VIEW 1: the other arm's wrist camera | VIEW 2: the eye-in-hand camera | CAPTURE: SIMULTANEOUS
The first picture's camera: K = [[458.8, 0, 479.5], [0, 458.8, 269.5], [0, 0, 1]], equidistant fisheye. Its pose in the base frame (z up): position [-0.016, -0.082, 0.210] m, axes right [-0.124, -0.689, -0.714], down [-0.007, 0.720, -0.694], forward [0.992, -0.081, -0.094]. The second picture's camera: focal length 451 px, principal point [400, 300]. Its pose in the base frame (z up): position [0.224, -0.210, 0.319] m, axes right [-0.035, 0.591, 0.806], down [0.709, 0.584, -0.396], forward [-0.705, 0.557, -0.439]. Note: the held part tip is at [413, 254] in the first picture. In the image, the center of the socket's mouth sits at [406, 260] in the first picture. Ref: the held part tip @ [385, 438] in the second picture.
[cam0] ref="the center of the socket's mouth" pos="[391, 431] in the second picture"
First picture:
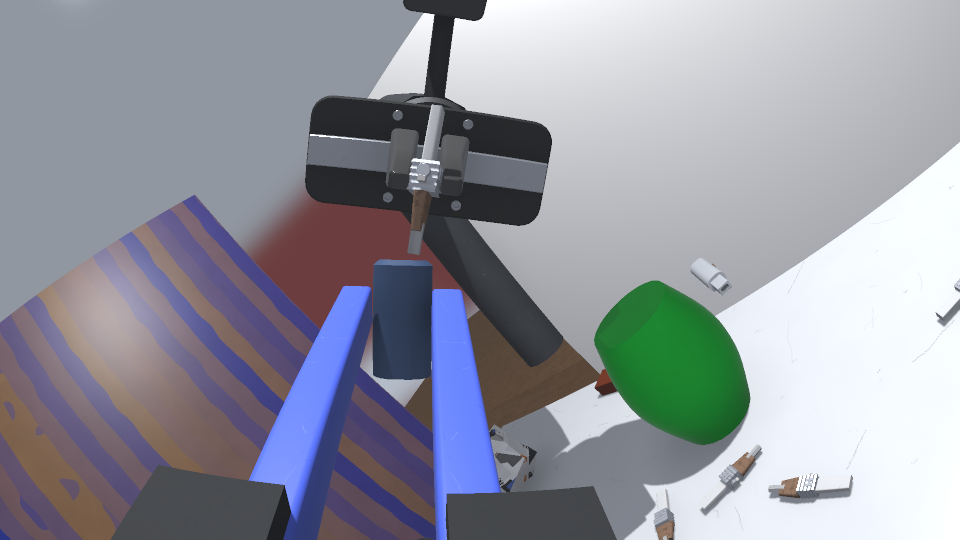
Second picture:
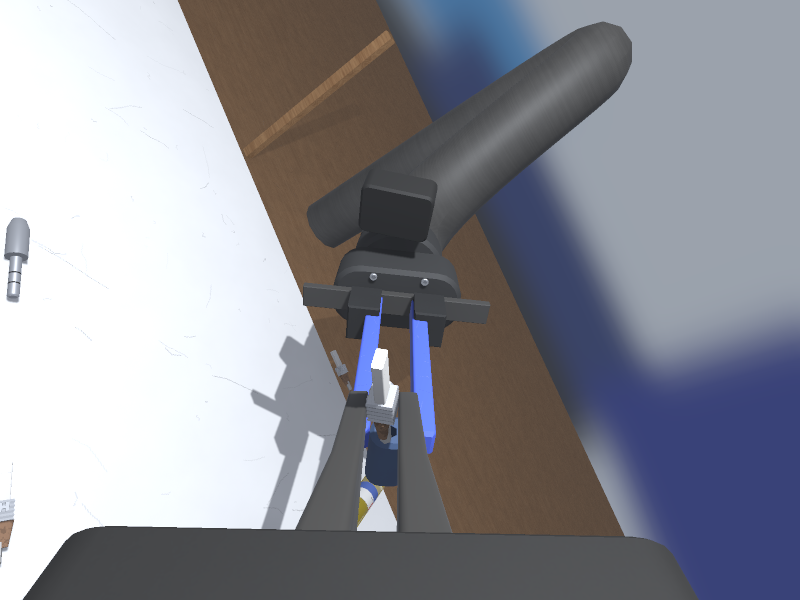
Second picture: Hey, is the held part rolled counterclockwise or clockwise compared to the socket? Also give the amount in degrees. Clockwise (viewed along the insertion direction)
11° clockwise
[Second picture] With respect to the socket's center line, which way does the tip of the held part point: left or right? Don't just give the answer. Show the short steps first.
Tip at [385, 438]
50 mm back along its center line: [379, 361]
If it were straight, that would be at [399, 362]
The difference has a component of 20.1 px left
At about 3.19 px/mm, that's 20.1 / 3.19 = 6.3 mm
Its back end leans asin(6.3 / 50) = 7° that way, so its tip points right
=> right
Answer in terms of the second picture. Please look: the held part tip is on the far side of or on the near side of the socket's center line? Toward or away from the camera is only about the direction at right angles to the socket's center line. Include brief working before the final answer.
The second picture: tip at [385, 438], socket at [391, 431]
The first picture: tip at [413, 254], socket at [406, 260]
Let g be the gap along the axis, d the offset away from the second picture's camera, and s the offset to the right in the second picture
s ≈ -1.5 mm
In the second picture it looks -3.1 mm out along the axis: 0.48 g + 0.88 d + 0.01 s = -3.1
In the first picture it looks 2.1 mm out along the axis: 1.0 g + 0.01 d = 2.1
Solving: g = 2.1 mm, d = -4.7 mm
=> near side
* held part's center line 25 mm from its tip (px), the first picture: [425, 181]
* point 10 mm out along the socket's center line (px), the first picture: [407, 229]
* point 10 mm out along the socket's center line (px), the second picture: [393, 418]
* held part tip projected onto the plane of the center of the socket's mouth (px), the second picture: [385, 441]
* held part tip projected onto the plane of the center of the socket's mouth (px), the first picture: [413, 260]
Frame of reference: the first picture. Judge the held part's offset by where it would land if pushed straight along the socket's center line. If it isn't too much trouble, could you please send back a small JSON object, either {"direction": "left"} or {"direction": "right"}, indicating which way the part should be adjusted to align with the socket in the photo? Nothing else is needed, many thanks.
{"direction": "left"}
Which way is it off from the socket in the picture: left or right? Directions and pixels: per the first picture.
Right
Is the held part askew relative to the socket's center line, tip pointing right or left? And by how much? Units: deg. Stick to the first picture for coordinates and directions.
7° left
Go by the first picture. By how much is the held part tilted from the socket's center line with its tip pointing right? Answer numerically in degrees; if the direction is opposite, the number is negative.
-7
